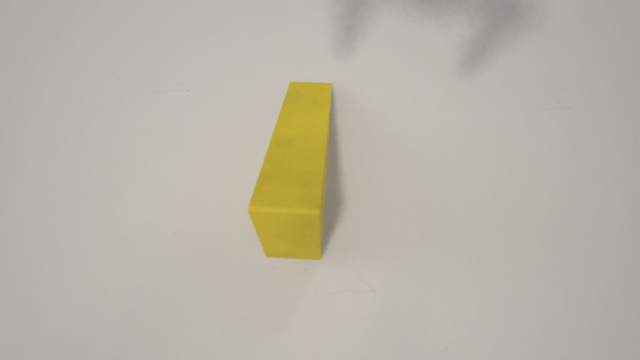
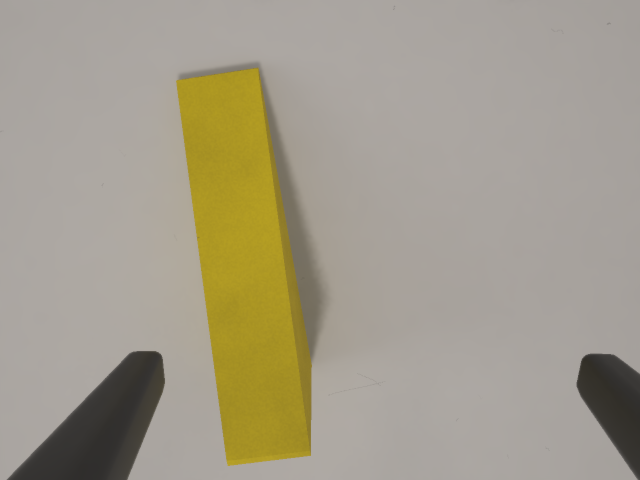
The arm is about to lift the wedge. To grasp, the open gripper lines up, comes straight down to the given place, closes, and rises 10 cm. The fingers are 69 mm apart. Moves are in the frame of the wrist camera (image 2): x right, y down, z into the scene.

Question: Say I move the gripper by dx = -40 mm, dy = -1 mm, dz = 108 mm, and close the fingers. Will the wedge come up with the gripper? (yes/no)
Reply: yes

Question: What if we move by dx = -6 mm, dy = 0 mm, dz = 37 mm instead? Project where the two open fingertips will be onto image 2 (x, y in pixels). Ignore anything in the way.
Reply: (182, 333) and (479, 335)

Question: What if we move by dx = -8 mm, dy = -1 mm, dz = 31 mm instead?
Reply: (168, 331) and (480, 333)
